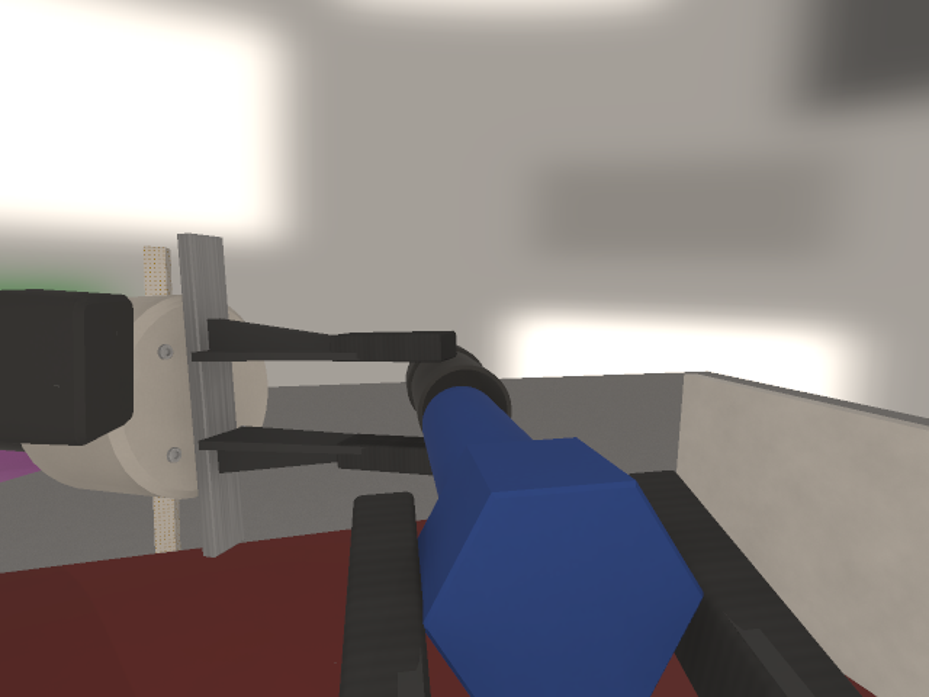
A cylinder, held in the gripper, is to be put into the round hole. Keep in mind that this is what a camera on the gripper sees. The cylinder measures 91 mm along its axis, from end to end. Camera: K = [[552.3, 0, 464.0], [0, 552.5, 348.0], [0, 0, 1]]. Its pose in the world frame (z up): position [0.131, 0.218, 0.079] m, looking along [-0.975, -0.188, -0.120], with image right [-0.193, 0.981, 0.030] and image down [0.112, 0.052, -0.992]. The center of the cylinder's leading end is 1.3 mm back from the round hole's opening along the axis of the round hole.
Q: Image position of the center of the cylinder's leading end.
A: x=461, y=424

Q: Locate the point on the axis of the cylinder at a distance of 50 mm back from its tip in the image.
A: x=496, y=485

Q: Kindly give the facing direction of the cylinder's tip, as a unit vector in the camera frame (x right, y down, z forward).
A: [-0.13, -0.08, 0.99]

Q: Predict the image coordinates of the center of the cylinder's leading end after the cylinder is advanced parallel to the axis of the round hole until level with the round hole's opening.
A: x=460, y=423

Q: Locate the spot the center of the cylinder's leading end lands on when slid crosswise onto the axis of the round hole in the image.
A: x=465, y=412

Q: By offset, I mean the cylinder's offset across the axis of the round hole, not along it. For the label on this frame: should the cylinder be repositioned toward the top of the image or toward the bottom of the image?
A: Top

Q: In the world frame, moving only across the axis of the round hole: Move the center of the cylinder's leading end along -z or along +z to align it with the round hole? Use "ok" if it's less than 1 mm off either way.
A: +z

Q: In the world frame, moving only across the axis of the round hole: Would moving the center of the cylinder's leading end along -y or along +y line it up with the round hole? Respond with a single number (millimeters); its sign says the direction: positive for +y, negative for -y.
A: 1.1

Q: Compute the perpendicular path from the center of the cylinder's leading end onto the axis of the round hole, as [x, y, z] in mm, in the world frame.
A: [-0.5, 1.1, 3.2]

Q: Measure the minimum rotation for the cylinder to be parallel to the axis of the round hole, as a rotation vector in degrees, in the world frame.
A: [0, 0, 0]
